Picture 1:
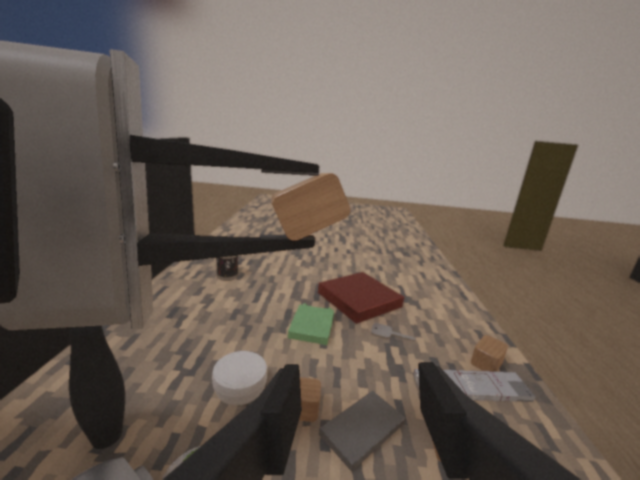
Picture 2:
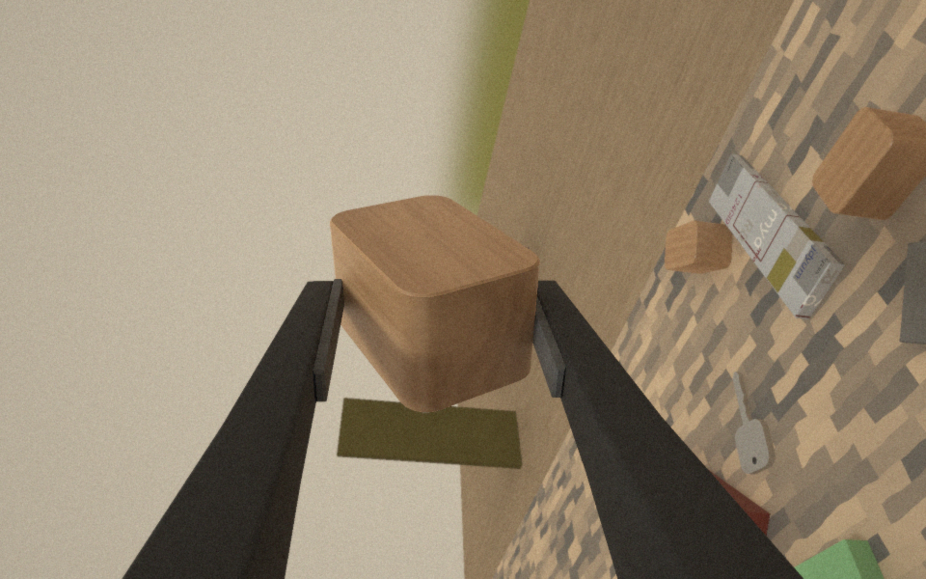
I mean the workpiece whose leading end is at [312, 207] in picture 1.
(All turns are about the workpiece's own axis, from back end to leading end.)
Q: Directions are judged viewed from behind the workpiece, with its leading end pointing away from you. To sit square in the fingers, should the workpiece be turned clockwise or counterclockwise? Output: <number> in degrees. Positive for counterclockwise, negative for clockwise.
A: 26
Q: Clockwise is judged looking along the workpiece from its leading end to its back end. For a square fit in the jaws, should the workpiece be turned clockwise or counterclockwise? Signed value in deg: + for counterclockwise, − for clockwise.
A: -26
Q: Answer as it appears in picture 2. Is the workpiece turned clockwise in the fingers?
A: no
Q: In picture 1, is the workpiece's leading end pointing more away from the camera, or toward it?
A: toward
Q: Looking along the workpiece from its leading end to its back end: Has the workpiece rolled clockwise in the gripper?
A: no
